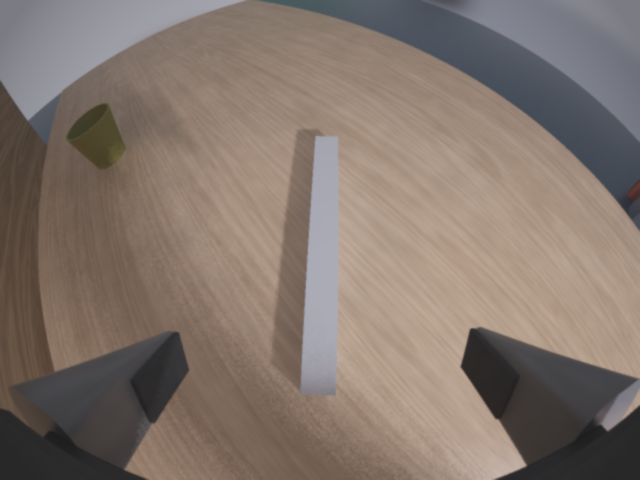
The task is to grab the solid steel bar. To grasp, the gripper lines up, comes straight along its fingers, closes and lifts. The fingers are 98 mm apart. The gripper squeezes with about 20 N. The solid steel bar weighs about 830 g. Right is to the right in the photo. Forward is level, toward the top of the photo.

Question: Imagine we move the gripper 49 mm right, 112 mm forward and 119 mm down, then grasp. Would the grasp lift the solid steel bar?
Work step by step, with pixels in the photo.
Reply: Open fingertips: (323, 236) and (429, 235)
Their height above the table: 9 mm
Way in: a finger hits the solid steel bar at (323, 249).
Answer: No

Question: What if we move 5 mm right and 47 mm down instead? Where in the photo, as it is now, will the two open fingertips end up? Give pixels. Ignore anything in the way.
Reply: (237, 362) and (431, 358)

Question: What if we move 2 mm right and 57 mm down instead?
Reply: (237, 362) and (419, 359)
